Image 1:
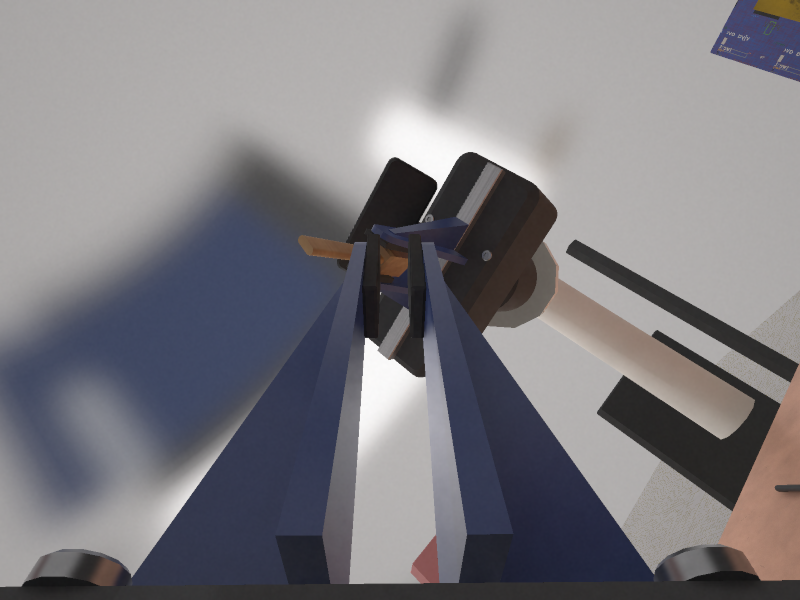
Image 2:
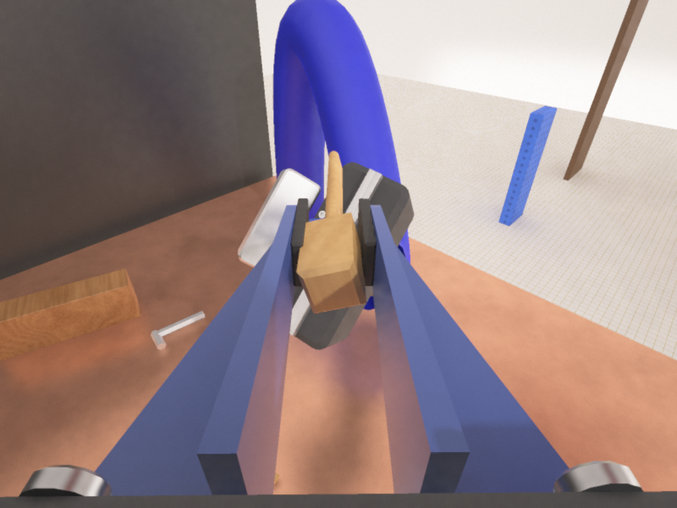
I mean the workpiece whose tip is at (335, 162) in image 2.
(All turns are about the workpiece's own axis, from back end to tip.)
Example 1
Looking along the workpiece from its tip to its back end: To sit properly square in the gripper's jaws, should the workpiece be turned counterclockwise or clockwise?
Counterclockwise
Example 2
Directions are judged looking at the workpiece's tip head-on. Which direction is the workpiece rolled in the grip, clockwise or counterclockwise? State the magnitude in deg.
Clockwise, 15°
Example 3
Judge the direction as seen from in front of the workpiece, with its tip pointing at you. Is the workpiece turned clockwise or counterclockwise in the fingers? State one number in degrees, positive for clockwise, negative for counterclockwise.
15
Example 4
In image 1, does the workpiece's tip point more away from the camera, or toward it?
Toward
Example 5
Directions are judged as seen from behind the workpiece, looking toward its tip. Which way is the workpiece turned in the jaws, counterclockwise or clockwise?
Counterclockwise
